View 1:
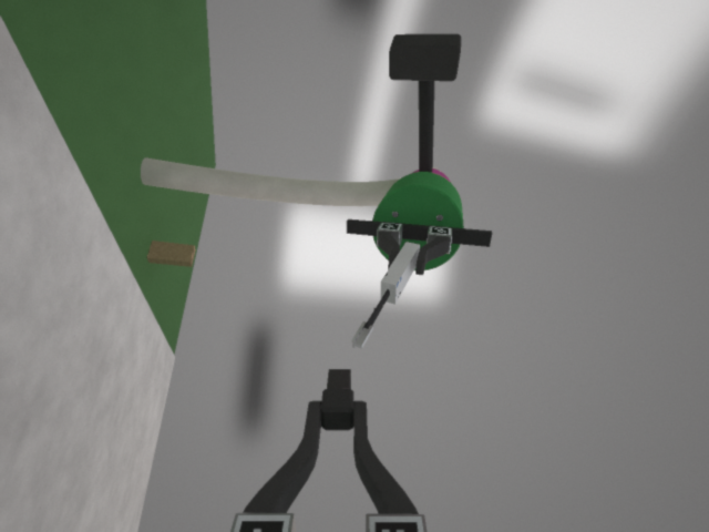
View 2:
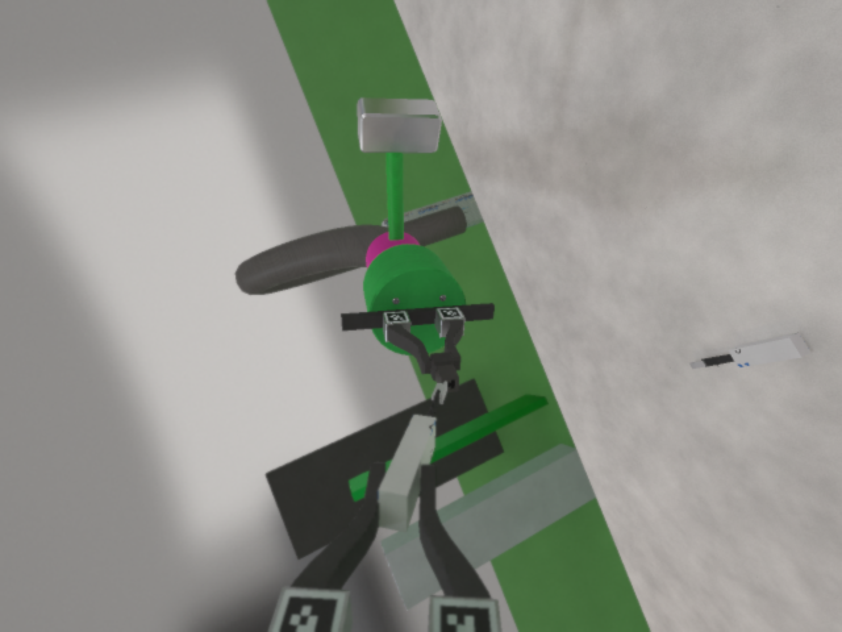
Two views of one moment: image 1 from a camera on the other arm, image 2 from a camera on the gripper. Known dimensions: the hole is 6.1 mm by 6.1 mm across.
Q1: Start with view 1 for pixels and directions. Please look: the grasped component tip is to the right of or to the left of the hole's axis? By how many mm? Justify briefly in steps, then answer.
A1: Tip at (356, 345), hole at (339, 377)
Gap along the axis ≈ 11.5 mm
Pushed straight in, it lands at (356, 361)
Its miss has a component of 16.4 px to the right
Scale that way ≈ 2.2 px/mm
Offset = 16.4 / 2.2 = 7.5 mm
Final answer: 7.5 mm right
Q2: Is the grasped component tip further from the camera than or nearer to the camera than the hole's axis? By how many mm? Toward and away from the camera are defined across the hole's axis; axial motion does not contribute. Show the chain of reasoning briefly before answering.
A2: View 1: tip at (356, 345), hole at (339, 377)
View 2: tip at (442, 385), hole at (449, 384)
Let g be the gap along the axis, d the offset away from view 1's camera, and s the offset to the right in view 1
s ≈ 7.5 mm
In view 1 it looks 15.0 mm out along the axis: 0.7 g - 0.72 d + 0.02 s = 15.0
In view 2 it looks -1.3 mm out along the axis: 0.65 g + 0.71 d - 0.26 s = -1.3
Solving: g = 11.4 mm, d = -9.5 mm
Final answer: 9.5 mm nearer
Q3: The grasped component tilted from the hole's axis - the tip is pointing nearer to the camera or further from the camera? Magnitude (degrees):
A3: 11 deg further
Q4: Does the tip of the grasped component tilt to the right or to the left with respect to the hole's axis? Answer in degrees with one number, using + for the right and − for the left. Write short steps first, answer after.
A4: Tip at (356, 345)
50 mm back along its center line: (392, 285)
If it were straight, that would be at (356, 292)
The difference has a component of 34.8 px to the right
At about 1.67 px/mm, that's 34.8 / 1.67 = 20.8 mm
Its tail end leans asin(20.8 / 50) = 25° that way, so its tip points to the left
Final answer: -25
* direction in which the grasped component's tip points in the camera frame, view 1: [-0.43, 0.54, -0.73]
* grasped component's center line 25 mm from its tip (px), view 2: (432, 410)
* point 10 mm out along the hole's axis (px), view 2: (454, 396)
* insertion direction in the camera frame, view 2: [-0.20, -0.46, 0.86]
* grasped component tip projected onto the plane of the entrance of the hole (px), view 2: (436, 372)
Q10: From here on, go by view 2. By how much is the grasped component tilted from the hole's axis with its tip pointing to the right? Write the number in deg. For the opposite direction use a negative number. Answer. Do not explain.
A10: 19
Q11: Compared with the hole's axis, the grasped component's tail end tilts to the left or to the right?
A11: left
